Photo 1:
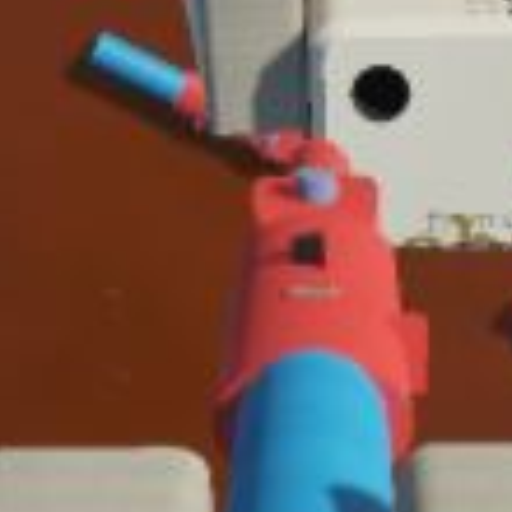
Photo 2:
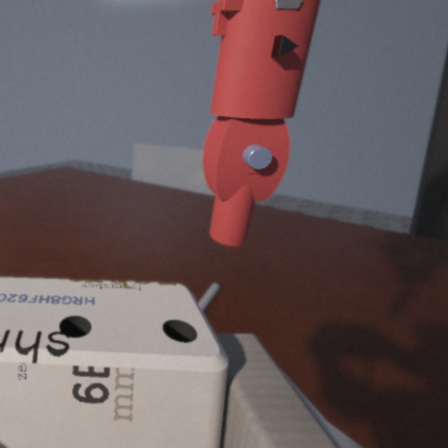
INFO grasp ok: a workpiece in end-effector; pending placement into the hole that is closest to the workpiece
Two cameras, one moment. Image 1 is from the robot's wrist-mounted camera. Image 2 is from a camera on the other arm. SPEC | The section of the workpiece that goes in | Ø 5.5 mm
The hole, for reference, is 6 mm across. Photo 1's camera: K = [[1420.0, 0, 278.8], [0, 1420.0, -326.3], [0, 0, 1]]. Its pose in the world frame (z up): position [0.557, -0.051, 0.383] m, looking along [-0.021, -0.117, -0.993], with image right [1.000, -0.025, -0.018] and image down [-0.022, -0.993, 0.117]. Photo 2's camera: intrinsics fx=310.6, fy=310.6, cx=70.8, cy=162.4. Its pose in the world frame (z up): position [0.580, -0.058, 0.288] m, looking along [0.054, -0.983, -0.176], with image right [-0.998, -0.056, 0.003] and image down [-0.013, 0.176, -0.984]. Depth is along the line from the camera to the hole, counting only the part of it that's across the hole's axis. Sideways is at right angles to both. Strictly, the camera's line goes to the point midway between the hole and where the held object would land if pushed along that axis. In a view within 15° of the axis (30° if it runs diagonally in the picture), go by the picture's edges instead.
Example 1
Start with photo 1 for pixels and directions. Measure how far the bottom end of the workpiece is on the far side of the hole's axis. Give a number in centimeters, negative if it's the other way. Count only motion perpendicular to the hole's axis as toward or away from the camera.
-0.2
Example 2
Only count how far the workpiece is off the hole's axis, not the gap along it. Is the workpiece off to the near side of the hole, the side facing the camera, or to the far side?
near
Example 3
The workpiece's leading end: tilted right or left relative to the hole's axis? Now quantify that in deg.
0°
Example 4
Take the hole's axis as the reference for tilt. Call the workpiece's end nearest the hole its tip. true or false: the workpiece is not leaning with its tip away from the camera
false
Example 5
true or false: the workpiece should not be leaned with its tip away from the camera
true
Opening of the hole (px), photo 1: [380, 94]
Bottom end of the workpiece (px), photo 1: [318, 170]
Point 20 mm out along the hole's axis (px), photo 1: [392, 191]
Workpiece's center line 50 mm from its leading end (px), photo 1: [310, 493]
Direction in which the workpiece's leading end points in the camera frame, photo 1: [0.04, 0.02, 1.00]
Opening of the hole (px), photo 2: [179, 330]
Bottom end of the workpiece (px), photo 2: [227, 237]
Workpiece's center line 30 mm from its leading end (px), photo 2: [264, 43]
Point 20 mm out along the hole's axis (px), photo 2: [186, 225]
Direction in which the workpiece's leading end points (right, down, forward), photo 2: [-0.01, 0.95, 0.31]
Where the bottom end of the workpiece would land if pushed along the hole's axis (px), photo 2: [218, 337]
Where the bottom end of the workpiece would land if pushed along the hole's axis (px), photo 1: [316, 82]
